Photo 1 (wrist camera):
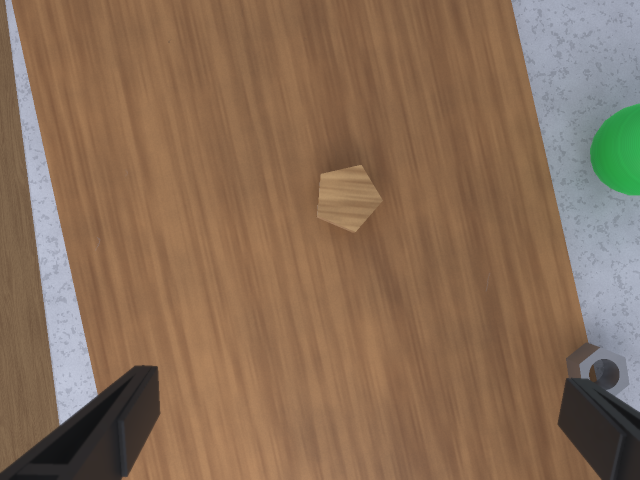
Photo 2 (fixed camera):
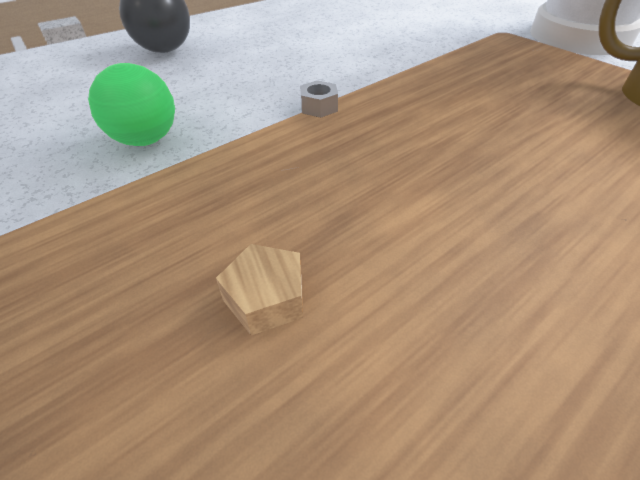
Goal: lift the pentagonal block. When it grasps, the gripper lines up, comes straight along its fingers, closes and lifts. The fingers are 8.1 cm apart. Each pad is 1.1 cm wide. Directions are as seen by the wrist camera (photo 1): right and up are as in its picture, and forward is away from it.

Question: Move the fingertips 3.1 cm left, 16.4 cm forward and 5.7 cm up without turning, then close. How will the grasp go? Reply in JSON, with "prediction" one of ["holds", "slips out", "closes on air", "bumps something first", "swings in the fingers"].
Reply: {"prediction": "bumps something first"}

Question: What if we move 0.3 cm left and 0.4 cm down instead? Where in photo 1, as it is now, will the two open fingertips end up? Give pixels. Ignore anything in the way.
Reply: (142, 409) and (543, 420)

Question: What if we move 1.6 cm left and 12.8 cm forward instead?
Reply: (217, 303) and (389, 309)
